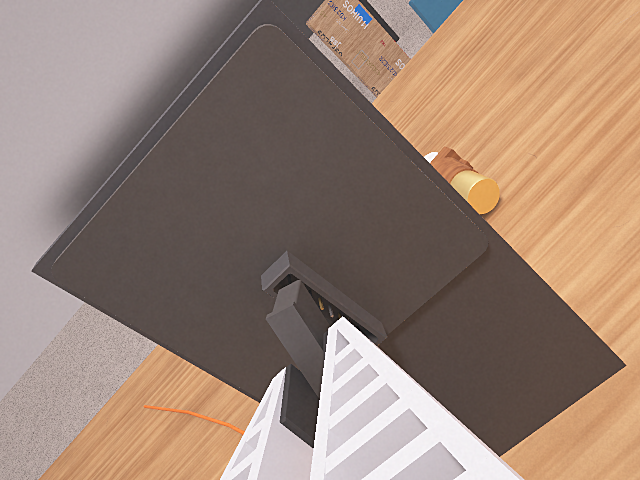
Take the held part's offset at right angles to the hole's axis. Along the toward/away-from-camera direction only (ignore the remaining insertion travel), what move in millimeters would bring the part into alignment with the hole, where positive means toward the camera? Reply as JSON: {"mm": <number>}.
{"mm": -3.9}
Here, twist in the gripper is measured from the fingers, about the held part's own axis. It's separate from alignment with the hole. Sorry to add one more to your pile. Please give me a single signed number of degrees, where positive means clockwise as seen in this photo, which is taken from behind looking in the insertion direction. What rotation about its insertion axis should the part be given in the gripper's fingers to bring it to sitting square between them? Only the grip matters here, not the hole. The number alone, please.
-16
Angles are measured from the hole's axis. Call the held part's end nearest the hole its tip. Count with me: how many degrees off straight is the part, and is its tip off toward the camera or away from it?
12 degrees, away from the camera.
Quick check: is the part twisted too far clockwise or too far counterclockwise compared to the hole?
clockwise
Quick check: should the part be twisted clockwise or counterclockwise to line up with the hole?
counterclockwise
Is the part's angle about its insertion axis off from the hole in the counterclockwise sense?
No.
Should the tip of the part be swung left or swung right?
It should be swung left.
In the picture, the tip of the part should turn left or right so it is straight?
left
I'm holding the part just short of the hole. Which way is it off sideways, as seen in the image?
Left.
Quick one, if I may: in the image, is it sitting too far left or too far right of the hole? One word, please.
left
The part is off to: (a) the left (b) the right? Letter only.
a
